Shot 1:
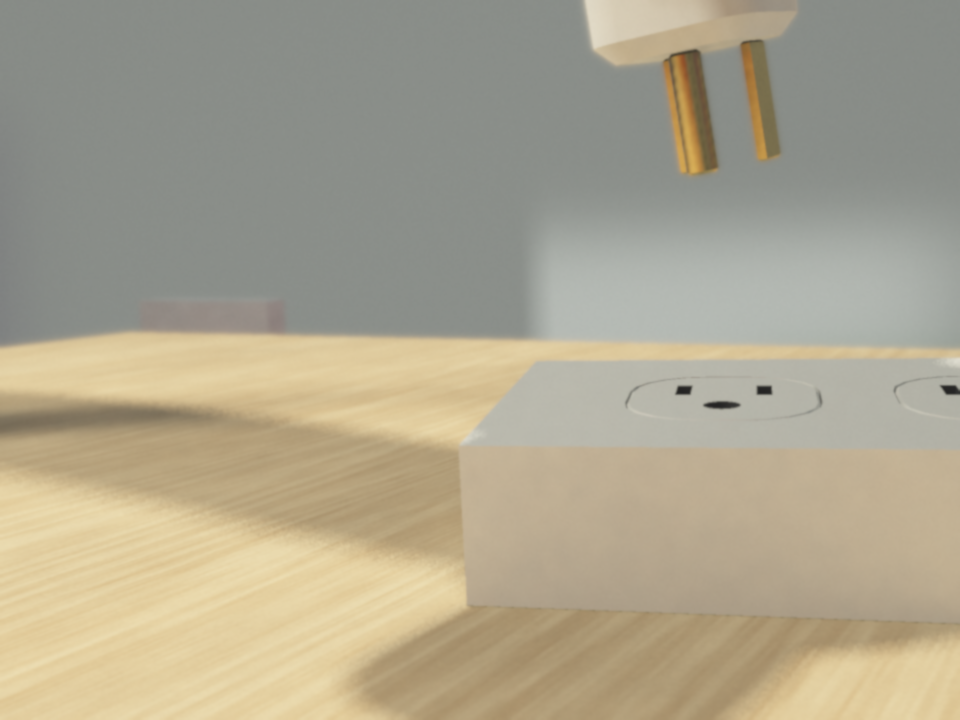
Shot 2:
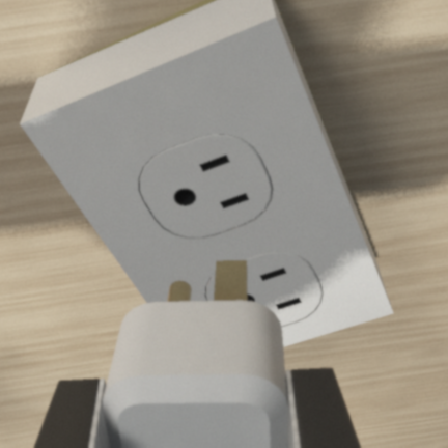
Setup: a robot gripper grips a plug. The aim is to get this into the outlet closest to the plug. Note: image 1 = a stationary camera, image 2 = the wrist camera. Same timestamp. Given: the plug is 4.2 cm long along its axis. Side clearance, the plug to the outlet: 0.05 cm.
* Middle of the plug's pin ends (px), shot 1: (718, 169)
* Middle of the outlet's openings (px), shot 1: (722, 396)
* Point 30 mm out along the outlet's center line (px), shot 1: (720, 205)
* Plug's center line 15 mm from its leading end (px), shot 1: (702, 70)
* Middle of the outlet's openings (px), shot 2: (206, 189)
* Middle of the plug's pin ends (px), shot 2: (208, 287)
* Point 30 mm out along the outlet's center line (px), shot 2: (208, 270)
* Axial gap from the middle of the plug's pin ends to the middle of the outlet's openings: 35.4 mm
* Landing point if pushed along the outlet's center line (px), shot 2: (205, 188)
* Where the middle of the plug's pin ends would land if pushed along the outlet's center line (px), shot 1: (721, 396)
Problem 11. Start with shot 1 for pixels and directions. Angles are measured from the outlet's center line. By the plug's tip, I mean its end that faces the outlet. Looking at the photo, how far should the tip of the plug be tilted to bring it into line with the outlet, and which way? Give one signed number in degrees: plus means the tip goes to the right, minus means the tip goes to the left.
-8°
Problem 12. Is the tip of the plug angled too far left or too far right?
Too far right
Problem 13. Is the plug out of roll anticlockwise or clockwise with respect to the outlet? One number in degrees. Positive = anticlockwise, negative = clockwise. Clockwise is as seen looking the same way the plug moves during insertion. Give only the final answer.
-20
